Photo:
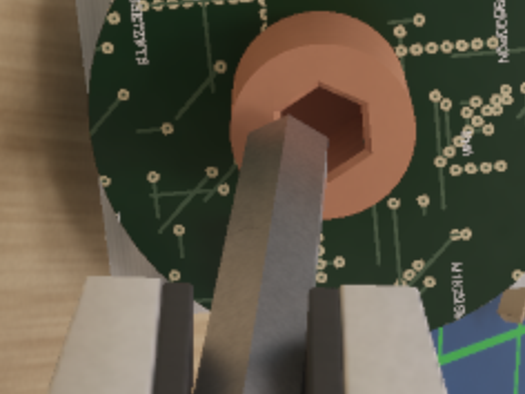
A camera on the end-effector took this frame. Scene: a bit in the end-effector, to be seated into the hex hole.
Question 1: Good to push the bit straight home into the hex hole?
Not yet. Swing the bit's tail end 5.0° to the right and 6.0° nearer to the camera, pivoting on its tip. Roll it 7.0° anticlockwise, as seen from its tail end. Shift the bit 3.6 mm to the right and 0.8 mm nearer to the camera. Then push it straight in.
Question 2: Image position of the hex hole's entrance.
(322, 132)
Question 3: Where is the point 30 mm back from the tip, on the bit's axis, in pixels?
(261, 321)
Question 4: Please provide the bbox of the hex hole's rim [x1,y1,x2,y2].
[280, 90, 365, 174]
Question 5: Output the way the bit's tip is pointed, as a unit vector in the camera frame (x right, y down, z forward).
[0.12, -0.34, 0.93]
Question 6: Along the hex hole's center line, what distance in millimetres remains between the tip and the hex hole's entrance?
3.3 mm
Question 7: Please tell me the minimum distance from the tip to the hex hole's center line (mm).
3.7 mm
